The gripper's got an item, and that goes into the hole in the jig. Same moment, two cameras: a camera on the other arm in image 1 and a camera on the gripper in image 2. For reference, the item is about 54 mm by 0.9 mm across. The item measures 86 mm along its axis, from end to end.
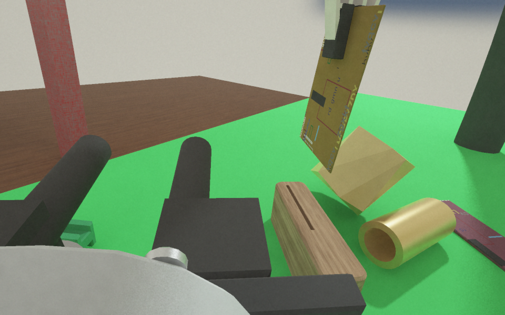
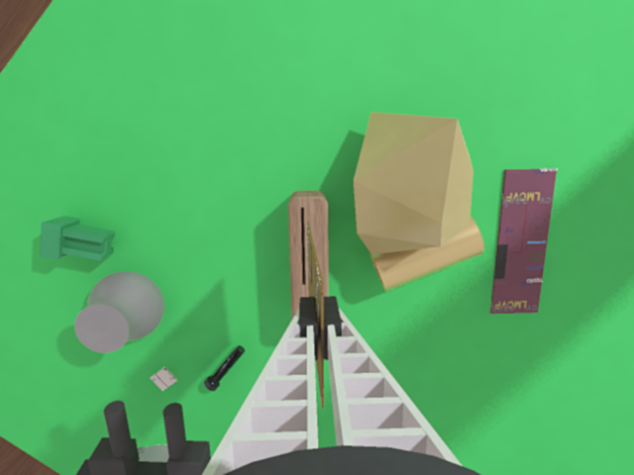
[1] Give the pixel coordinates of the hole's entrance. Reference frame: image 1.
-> [298, 204]
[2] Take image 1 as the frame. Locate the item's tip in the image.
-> [313, 152]
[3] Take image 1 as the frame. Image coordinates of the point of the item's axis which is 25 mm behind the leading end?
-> [323, 117]
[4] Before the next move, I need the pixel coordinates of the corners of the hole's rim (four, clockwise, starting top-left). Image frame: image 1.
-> [285, 185], [288, 185], [314, 229], [310, 229]
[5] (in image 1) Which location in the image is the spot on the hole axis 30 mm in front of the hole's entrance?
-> [305, 167]
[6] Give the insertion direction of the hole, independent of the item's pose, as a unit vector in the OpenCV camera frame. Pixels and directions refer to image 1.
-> [-0.08, 0.91, 0.41]
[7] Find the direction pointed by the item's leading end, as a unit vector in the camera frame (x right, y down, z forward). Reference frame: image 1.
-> [-0.14, 0.89, 0.44]
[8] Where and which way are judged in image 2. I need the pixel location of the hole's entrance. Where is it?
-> [303, 247]
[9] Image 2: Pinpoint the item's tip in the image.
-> [308, 265]
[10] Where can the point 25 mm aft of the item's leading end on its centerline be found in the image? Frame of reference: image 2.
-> [311, 282]
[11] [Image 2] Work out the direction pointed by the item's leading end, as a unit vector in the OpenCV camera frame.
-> [-0.08, -0.29, 0.96]
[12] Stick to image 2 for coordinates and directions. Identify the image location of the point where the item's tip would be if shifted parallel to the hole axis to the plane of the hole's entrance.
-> [308, 247]
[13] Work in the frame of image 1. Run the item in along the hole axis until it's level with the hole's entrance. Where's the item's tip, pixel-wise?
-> [302, 204]
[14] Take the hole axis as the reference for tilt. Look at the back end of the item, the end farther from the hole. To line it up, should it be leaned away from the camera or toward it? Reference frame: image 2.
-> Toward it
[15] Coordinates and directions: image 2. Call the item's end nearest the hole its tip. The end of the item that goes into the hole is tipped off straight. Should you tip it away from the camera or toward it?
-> away
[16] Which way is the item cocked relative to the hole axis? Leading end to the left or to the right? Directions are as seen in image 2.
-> Left
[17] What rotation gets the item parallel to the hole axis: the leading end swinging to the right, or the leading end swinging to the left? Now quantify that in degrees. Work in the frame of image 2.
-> 3° right
